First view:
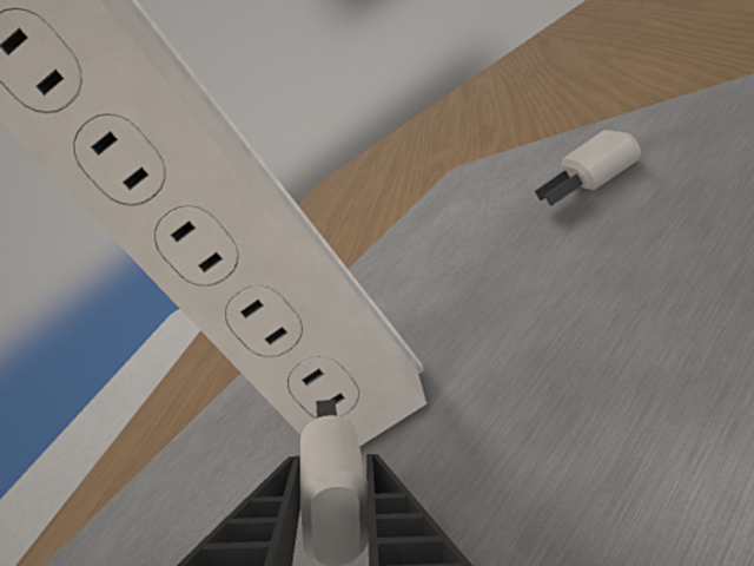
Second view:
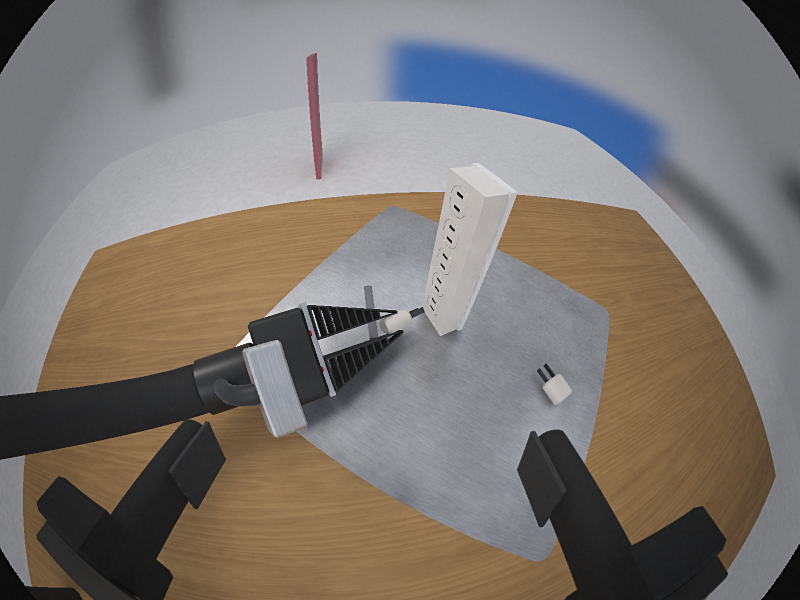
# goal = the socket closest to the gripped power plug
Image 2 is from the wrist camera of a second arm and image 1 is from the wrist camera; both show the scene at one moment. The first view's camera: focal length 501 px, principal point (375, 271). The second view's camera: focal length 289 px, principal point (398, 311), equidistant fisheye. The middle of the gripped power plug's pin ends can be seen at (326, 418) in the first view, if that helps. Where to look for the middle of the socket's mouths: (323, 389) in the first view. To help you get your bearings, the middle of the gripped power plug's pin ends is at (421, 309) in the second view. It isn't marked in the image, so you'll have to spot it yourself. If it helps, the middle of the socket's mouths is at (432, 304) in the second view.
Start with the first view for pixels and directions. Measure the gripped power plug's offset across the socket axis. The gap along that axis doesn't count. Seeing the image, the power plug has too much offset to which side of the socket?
The right
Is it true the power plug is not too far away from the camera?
No
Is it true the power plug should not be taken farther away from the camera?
Yes
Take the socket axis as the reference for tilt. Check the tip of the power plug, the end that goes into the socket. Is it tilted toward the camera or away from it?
Away from it
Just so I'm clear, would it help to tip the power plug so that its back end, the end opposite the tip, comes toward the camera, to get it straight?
No
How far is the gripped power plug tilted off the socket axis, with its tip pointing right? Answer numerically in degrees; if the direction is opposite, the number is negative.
-4.2
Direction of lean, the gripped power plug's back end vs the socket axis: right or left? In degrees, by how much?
Right, 4.2°
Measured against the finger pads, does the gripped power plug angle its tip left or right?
Left
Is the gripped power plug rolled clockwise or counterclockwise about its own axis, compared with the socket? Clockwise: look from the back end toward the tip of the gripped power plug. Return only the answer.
Clockwise
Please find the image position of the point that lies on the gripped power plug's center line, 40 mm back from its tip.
(334, 505)
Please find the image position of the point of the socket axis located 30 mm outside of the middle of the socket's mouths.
(320, 444)
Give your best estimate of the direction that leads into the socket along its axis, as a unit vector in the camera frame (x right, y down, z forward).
[-0.07, -0.34, 0.94]
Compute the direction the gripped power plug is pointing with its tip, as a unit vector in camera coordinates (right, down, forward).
[-0.14, -0.29, 0.95]
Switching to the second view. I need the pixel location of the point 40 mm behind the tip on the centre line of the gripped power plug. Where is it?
(389, 324)
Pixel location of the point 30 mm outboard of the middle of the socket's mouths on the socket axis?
(409, 313)
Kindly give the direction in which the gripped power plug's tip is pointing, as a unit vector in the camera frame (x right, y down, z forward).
[0.85, -0.39, 0.35]
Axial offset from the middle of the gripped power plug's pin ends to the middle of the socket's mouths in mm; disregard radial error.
14.5 mm
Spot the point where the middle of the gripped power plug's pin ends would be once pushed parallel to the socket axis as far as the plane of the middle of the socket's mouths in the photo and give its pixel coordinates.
(432, 305)
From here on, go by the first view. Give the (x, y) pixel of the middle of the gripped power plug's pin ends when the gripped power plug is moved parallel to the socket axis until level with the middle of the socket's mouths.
(327, 393)
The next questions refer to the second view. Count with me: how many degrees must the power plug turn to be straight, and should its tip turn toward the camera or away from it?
2.5 degrees, toward the camera.
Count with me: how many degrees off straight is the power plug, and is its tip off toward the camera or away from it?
2.5 degrees, away from the camera.
